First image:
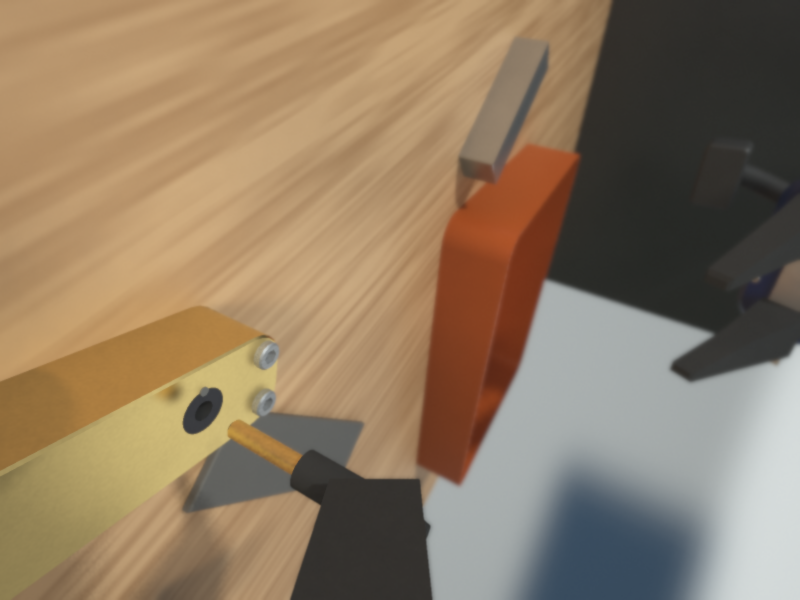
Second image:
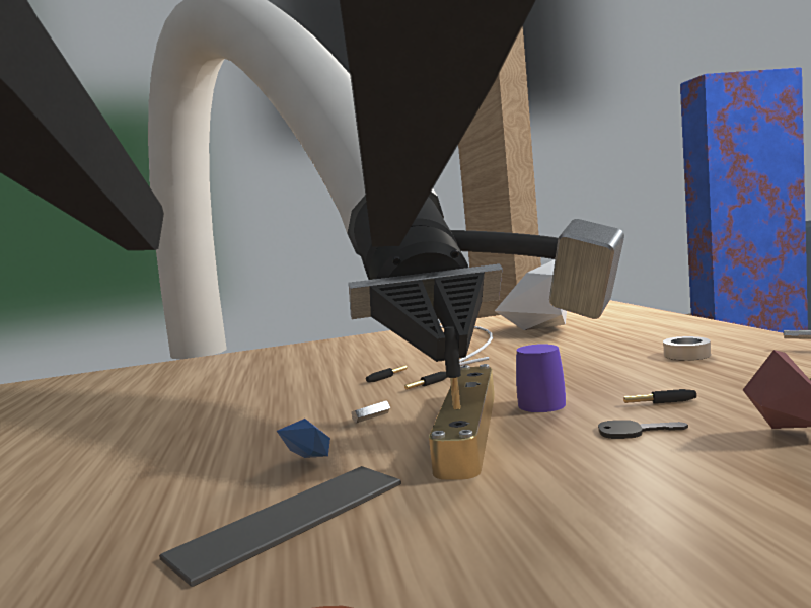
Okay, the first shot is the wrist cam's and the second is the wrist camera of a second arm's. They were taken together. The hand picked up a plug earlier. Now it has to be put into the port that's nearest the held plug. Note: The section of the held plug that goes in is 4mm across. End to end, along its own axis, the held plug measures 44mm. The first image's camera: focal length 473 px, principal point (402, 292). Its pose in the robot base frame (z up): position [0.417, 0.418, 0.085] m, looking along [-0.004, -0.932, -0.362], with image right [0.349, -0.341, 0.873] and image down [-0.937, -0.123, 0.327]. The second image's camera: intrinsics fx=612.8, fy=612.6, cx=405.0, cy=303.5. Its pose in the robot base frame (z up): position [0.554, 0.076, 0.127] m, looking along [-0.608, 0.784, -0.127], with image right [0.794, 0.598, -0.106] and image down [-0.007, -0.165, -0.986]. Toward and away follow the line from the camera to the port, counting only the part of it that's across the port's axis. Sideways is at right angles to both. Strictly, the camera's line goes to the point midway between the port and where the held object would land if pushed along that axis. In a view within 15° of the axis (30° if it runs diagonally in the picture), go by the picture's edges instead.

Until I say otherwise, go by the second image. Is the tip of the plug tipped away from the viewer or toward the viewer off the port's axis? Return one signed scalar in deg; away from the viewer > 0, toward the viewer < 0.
-0.2

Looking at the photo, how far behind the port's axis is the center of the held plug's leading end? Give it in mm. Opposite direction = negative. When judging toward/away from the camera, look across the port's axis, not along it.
0.0

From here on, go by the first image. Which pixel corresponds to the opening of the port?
(203, 410)

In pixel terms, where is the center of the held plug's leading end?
(232, 427)

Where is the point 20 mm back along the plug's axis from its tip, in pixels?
(311, 473)

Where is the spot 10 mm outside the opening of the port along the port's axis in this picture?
(239, 431)

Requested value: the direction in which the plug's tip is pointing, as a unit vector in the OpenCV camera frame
[-0.87, -0.33, 0.36]

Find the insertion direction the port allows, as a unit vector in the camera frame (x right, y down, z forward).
[-0.87, -0.33, 0.36]

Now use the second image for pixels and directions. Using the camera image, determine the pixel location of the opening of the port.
(458, 424)

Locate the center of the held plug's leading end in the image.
(457, 409)

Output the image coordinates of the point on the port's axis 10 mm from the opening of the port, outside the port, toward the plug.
(456, 405)

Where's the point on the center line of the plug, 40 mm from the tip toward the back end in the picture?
(449, 334)

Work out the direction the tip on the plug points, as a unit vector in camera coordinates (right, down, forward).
[0.11, 0.99, 0.12]

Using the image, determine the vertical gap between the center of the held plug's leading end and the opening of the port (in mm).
8.2 mm

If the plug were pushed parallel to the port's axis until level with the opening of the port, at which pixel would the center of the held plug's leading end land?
(458, 424)

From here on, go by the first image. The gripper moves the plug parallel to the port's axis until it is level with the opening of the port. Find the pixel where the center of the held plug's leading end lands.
(203, 410)
